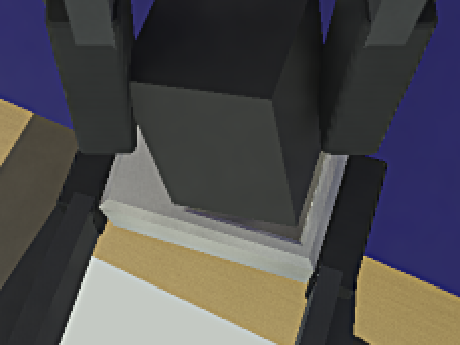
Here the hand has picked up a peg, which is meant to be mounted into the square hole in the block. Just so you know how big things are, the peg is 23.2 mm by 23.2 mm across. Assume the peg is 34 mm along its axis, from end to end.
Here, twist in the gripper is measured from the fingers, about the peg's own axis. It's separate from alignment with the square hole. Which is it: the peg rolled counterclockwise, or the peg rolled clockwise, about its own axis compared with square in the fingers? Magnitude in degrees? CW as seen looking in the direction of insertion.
Clockwise, 19°
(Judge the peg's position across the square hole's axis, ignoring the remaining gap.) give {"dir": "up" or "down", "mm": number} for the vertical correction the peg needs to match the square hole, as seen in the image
{"dir": "up", "mm": 7.5}
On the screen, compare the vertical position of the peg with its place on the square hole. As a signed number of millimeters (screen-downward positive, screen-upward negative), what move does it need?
-7.5 mm
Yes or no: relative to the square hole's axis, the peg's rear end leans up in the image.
Yes
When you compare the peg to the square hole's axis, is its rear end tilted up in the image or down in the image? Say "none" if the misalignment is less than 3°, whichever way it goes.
Up
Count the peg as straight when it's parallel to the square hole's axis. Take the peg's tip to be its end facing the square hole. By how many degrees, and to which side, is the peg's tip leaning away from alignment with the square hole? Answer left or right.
9 degrees, right
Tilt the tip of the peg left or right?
Left
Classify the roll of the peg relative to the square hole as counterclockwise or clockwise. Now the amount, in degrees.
Counterclockwise, 1°
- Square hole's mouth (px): (260, 168)
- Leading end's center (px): (252, 162)
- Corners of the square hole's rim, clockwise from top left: (221, 99), (334, 130), (300, 240), (186, 207)
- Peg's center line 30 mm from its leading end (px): (222, 47)
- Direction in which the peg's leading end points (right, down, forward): [0.22, 0.47, 0.85]
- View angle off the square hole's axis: 16°
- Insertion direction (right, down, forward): [0.07, 0.17, 0.98]
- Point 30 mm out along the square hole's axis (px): (264, 124)
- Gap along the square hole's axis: 31.4 mm
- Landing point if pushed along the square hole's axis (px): (250, 201)
